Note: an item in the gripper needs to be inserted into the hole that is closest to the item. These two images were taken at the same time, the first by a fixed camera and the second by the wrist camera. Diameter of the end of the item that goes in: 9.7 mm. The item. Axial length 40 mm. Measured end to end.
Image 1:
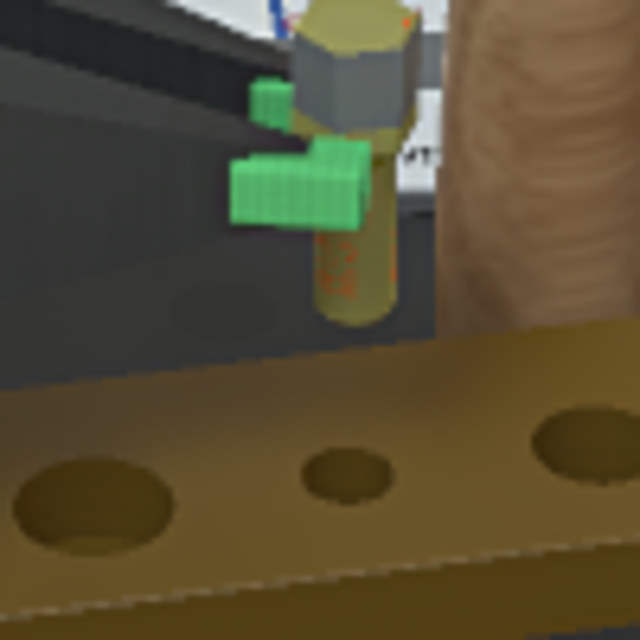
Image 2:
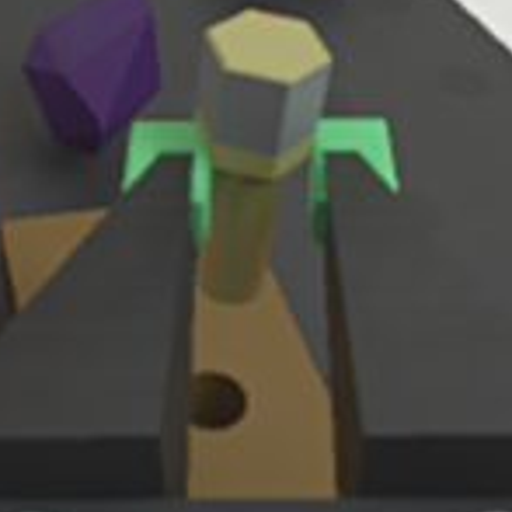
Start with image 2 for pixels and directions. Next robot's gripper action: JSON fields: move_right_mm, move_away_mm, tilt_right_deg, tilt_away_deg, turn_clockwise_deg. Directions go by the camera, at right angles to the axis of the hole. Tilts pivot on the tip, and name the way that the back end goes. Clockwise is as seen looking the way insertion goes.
{"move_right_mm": 0.1, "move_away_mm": -0.6, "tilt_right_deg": 0, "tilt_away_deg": 0, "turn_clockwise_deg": 0}
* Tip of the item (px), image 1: [354, 307]
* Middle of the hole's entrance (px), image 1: [347, 475]
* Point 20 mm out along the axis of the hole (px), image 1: [348, 341]
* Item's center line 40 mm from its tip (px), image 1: [357, 21]
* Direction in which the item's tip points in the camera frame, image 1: [0.02, 0.85, 0.52]
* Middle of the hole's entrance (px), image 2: [211, 400]
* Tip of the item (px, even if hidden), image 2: [229, 286]
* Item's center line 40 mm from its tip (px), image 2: [268, 45]
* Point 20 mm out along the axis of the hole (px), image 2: [225, 313]
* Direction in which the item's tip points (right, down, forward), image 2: [-0.12, 0.76, 0.64]
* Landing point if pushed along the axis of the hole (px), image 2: [211, 397]
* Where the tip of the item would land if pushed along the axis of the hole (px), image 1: [352, 475]
